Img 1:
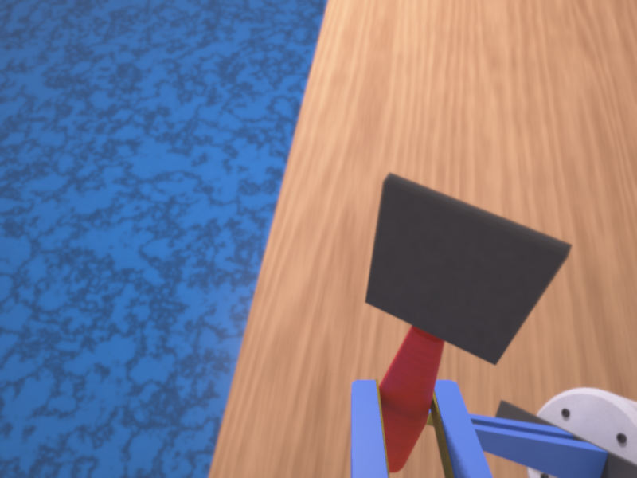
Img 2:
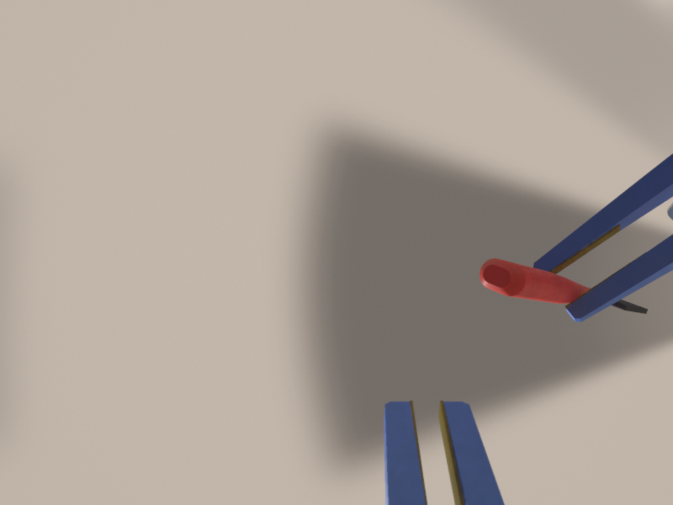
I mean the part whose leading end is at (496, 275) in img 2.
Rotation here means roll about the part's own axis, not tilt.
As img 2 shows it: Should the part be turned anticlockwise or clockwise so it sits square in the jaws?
clockwise
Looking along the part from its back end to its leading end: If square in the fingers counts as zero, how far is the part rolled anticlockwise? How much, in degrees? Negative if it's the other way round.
-30
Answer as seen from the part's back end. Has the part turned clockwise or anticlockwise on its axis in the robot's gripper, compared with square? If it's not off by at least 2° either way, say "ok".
clockwise
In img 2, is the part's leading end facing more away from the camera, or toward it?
toward
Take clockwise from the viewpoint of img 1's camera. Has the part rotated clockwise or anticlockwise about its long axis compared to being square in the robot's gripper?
clockwise
